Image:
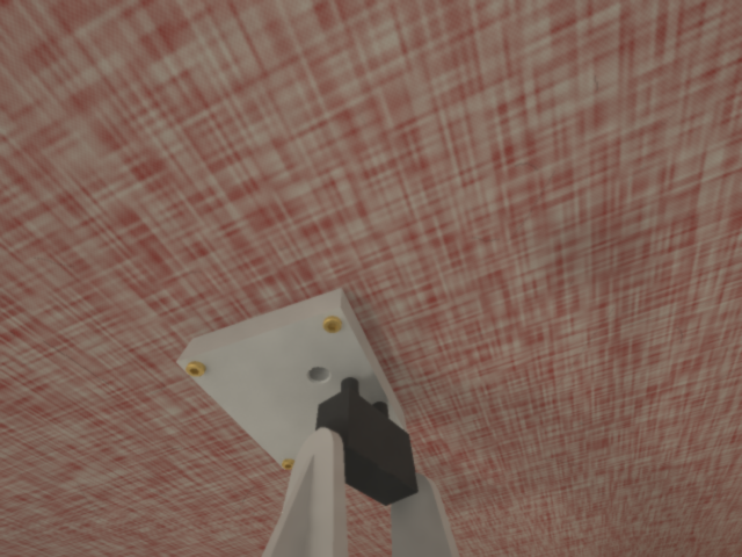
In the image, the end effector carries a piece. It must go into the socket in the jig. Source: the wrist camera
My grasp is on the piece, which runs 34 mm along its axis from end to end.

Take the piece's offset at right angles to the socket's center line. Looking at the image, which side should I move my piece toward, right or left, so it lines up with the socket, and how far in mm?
Left, 15.7 mm
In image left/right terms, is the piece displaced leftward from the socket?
No
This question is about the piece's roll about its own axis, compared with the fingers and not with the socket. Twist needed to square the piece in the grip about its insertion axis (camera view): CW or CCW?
CCW
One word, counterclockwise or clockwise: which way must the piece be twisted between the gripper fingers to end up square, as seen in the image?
counterclockwise
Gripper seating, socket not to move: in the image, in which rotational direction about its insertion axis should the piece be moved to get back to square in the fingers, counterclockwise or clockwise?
Counterclockwise
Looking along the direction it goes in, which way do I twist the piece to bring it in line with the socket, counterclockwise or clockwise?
Twist it 18° clockwise.
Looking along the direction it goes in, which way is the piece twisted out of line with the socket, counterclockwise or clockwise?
It's twisted 18° counterclockwise out of line.
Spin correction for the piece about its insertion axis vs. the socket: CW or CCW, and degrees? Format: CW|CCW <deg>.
CW 18
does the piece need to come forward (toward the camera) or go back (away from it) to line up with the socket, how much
forward, 1.4 mm
